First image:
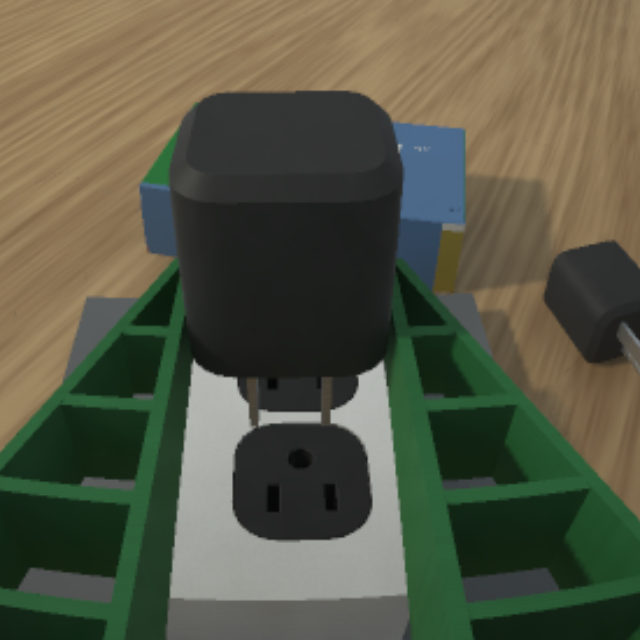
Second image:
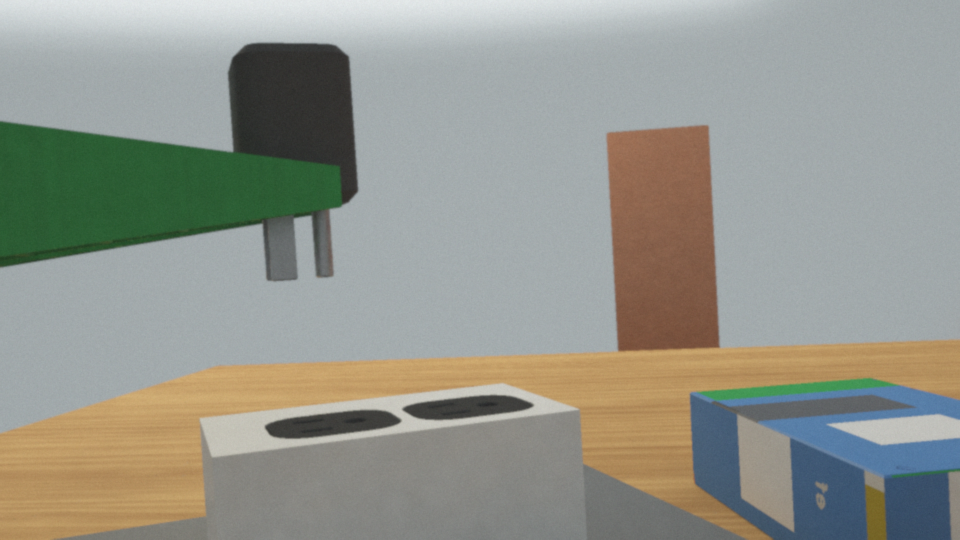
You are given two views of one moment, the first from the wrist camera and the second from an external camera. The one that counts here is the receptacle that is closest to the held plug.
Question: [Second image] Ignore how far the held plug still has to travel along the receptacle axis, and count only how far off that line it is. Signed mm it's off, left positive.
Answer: 5.5 mm

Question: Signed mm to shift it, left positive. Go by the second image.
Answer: -5.5 mm

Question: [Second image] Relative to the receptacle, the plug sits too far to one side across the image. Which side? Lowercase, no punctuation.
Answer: left

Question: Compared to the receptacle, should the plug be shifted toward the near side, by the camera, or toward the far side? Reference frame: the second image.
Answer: Toward the near side, 1.9 mm.
